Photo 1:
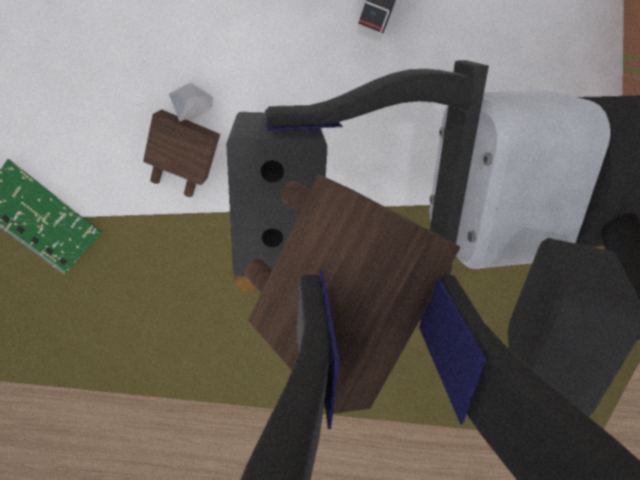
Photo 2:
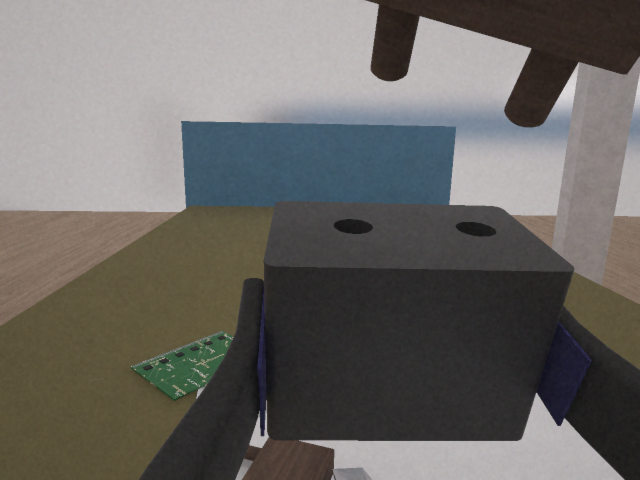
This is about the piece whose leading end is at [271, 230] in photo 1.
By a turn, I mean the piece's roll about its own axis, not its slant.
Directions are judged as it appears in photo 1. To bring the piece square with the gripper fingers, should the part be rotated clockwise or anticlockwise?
Anticlockwise
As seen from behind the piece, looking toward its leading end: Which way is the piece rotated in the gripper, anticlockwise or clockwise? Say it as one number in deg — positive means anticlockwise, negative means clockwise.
-29
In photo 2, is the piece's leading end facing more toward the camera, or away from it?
Away
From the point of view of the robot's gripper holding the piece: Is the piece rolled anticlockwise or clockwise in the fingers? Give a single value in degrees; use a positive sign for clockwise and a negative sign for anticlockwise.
29
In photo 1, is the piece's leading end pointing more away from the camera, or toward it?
Away
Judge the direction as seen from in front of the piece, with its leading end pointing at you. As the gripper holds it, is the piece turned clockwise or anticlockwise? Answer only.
Anticlockwise
